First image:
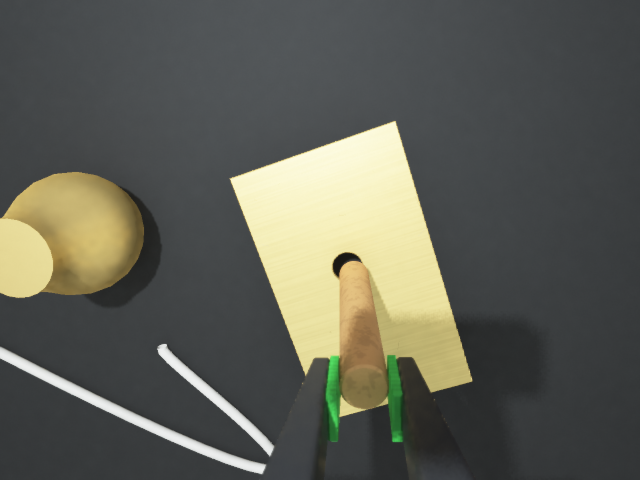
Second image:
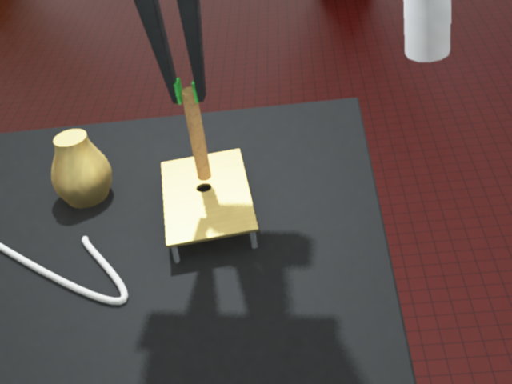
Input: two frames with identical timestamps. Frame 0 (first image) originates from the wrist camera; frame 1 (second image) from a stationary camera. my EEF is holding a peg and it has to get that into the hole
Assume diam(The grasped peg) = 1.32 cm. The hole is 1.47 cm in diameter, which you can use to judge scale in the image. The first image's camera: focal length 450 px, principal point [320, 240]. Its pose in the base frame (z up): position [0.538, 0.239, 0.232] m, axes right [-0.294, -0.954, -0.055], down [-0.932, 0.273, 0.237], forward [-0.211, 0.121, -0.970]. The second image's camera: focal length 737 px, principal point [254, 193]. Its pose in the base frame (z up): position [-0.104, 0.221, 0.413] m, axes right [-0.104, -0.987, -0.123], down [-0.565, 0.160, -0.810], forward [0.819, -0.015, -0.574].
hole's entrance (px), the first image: [347, 267]
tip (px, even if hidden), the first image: [353, 274]
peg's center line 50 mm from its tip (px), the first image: [358, 320]
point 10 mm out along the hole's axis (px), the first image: [347, 273]
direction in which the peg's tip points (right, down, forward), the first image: [0.04, -0.25, 0.97]
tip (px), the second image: [204, 177]
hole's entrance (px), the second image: [203, 187]
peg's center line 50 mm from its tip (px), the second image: [196, 131]
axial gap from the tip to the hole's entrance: 11.5 mm
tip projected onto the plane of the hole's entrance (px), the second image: [206, 187]
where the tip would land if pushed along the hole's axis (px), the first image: [353, 266]
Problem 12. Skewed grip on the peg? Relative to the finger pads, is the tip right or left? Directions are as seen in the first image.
left
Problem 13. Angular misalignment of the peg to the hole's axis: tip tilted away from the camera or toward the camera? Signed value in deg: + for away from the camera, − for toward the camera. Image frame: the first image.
-1
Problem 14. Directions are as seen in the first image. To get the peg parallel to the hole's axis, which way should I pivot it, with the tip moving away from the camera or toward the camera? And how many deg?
away, 1°
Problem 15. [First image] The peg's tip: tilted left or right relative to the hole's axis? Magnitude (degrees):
left, 1°
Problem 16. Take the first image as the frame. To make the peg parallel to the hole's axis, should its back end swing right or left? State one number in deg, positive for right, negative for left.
-1
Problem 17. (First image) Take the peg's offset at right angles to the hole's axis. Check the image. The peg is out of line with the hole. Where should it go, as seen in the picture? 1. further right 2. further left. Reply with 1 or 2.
2
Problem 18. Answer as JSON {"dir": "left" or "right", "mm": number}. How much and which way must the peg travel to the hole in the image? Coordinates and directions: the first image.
{"dir": "left", "mm": 2.9}
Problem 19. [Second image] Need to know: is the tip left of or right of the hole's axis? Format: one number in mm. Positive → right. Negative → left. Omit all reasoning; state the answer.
+2.8
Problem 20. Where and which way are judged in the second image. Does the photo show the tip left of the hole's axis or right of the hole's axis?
right
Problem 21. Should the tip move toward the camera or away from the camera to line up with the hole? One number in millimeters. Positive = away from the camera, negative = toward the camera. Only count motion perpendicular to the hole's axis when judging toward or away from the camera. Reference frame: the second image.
+0.7
